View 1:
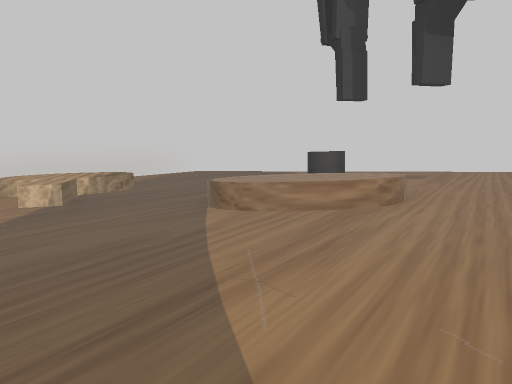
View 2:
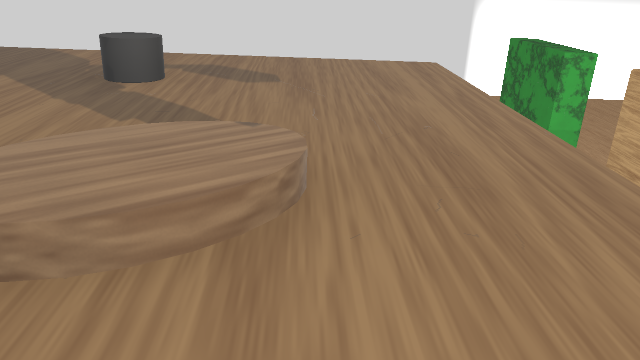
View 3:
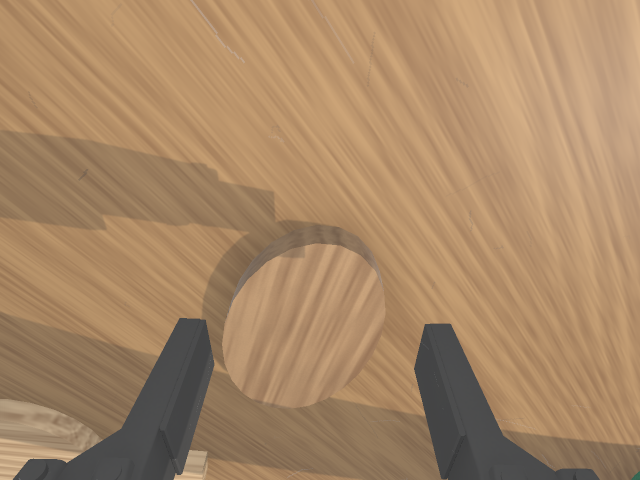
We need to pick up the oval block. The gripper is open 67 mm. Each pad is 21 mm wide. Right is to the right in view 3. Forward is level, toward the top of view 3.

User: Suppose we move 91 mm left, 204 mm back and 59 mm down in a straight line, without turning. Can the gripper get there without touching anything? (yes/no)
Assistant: no
